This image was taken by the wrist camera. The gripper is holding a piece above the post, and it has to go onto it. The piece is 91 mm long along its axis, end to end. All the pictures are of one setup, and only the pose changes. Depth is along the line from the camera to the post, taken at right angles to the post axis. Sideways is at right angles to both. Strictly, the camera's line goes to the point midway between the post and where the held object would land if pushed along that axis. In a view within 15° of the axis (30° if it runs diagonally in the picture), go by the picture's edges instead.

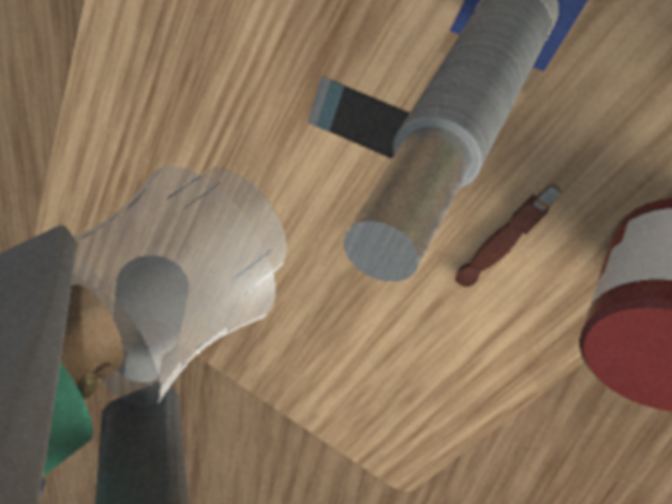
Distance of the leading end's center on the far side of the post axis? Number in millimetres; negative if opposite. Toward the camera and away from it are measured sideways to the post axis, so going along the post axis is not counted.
-9
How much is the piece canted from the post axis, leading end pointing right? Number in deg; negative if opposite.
15.1
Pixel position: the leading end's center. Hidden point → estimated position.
(240, 220)

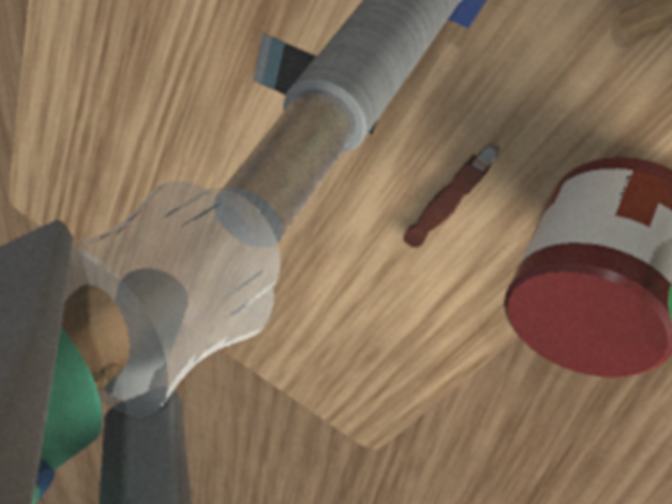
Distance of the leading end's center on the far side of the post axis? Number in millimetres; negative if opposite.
-3
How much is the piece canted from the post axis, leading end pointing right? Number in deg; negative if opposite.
14.7
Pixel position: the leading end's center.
(233, 241)

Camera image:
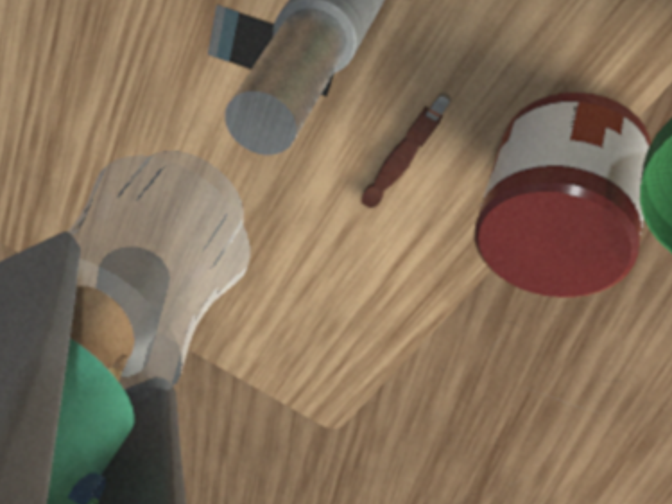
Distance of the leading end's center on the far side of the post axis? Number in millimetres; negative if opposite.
7
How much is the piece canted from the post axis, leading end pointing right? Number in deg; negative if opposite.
2.2
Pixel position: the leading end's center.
(189, 197)

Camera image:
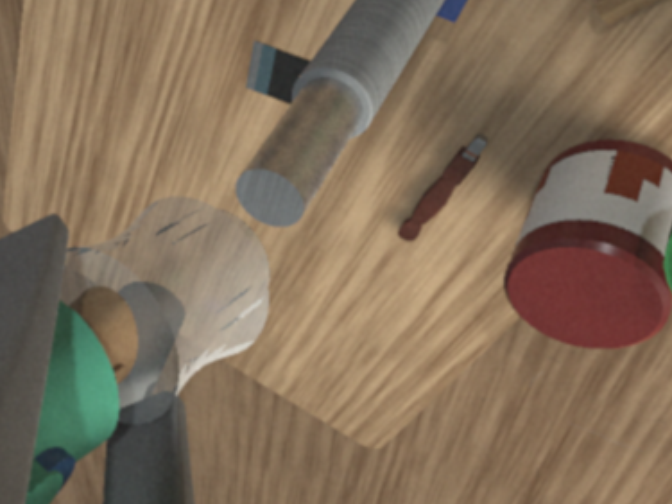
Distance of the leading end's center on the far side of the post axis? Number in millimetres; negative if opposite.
2
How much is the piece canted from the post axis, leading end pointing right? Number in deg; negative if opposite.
15.3
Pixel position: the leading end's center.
(220, 261)

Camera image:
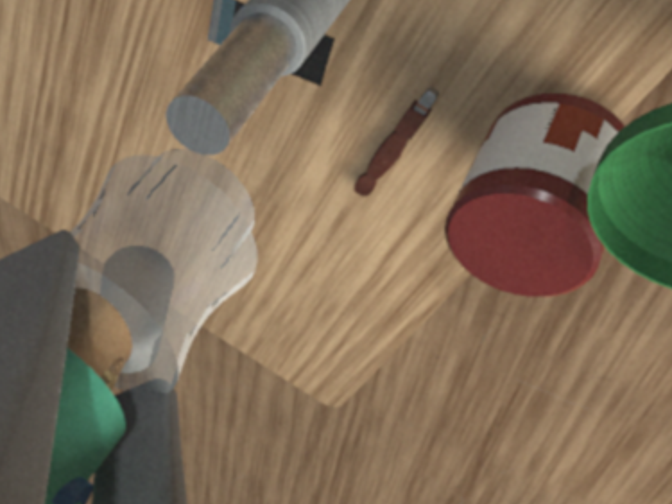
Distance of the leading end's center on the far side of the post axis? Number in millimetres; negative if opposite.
-12
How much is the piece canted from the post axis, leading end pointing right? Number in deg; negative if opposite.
1.4
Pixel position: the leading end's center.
(202, 196)
